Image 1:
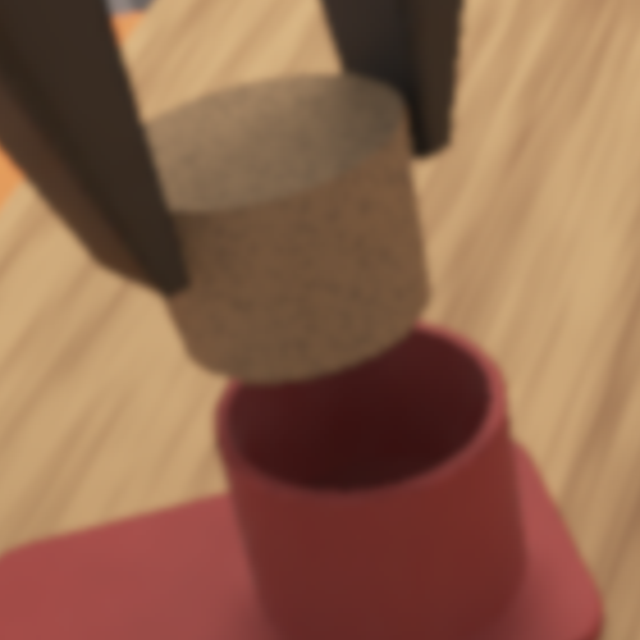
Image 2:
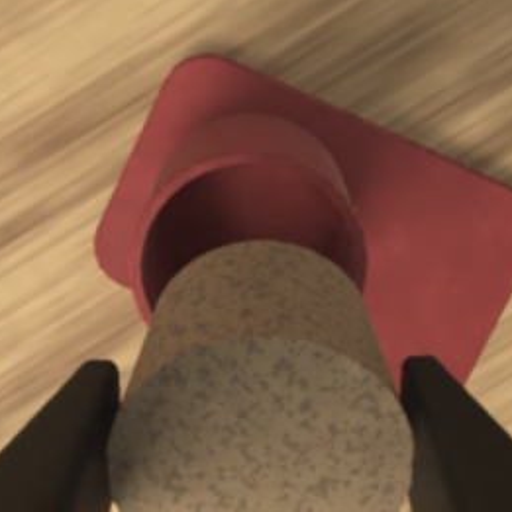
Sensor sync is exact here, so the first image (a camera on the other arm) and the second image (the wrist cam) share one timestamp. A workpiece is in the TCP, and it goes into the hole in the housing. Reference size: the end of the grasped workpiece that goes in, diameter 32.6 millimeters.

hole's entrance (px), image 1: (359, 404)
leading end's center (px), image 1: (307, 314)
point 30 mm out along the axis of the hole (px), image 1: (318, 193)
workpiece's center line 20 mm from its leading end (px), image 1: (260, 158)
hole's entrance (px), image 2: (249, 267)
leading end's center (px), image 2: (260, 336)
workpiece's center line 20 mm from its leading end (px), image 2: (261, 450)
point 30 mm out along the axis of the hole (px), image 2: (248, 374)
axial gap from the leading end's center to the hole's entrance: 12 mm
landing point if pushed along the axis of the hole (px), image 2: (260, 298)
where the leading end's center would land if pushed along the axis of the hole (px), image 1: (324, 393)

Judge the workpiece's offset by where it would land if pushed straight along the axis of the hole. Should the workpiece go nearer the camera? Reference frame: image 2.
Yes

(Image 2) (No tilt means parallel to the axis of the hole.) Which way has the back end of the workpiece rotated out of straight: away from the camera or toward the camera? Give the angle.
Away from the camera, 10°

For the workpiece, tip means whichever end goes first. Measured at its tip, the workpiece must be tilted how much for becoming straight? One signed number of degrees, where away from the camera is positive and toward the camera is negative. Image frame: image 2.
+10°

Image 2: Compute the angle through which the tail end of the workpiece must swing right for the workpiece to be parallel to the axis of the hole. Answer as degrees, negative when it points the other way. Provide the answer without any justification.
1
